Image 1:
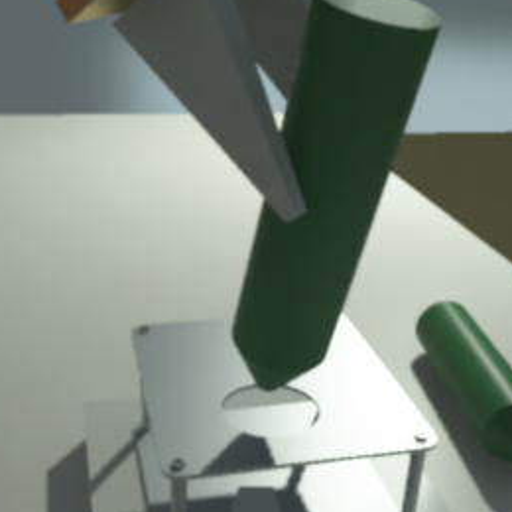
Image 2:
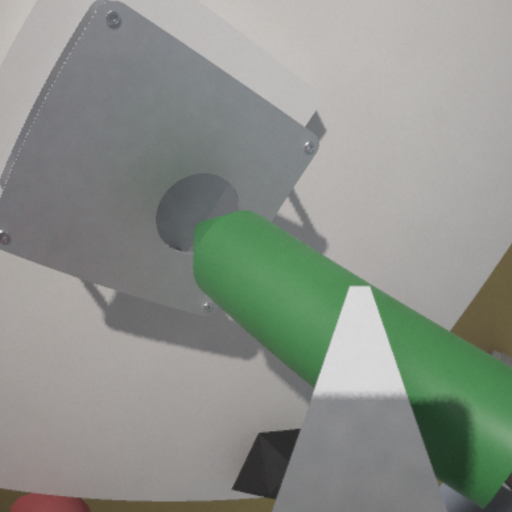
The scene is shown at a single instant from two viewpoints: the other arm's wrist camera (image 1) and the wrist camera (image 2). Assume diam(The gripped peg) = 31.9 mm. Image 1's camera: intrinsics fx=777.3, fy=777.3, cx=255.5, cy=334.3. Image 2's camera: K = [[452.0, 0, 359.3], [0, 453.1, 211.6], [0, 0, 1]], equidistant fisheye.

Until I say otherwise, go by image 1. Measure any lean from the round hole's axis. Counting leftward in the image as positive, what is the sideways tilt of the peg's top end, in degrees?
-10°
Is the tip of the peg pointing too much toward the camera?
No
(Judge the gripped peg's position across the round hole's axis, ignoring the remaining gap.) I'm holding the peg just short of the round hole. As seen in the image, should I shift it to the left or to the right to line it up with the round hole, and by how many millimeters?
To the right, 1.8 mm
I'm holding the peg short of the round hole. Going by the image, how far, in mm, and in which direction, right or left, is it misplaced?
1.8 mm, left
